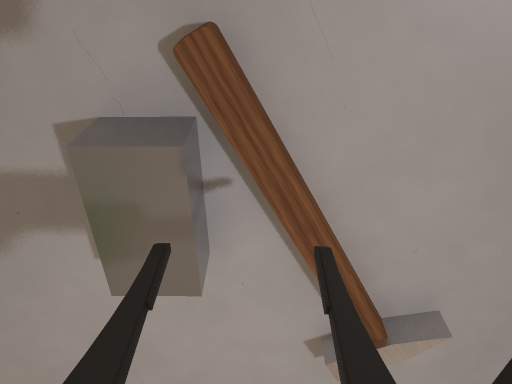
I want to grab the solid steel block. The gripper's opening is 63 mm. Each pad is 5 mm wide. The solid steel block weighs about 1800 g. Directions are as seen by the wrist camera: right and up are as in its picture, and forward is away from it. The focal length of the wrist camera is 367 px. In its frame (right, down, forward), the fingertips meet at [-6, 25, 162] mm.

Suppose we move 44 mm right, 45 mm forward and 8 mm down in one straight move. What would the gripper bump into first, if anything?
Nothing

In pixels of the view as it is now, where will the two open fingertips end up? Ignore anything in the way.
[267, 248] and [379, 250]

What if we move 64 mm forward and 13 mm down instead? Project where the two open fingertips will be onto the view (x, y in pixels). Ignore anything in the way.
[195, 253] and [297, 255]

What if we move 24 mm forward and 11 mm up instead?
[181, 218] and [306, 221]
